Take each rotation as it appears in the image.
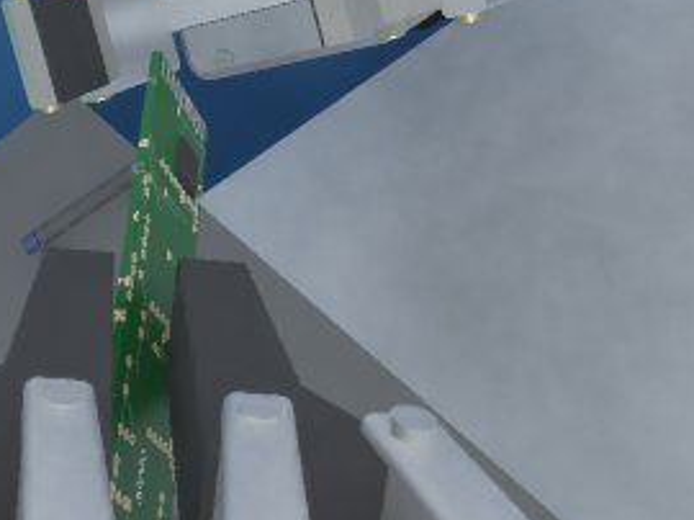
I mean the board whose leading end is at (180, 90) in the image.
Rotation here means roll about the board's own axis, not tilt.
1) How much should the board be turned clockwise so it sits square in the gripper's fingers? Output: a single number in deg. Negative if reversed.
28
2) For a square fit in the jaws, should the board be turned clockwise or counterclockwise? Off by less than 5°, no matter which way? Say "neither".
Clockwise
